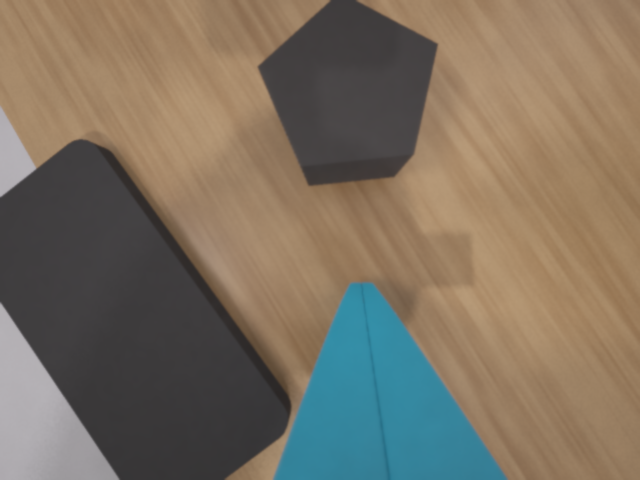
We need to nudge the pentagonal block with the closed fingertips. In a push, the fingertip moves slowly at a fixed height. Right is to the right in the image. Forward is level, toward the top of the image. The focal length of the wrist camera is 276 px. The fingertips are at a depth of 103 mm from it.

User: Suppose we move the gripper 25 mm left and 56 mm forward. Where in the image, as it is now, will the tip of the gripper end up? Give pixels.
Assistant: [293, 139]

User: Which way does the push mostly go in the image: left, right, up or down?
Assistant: up

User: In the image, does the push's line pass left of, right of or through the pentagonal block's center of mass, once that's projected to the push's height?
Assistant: Left of it

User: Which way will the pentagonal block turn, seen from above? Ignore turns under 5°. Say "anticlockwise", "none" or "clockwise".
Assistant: clockwise

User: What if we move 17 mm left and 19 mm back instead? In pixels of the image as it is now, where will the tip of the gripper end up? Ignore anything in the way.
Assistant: [316, 337]

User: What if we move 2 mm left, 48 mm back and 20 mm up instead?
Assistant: [361, 461]

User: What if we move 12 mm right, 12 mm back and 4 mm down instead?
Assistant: [392, 316]
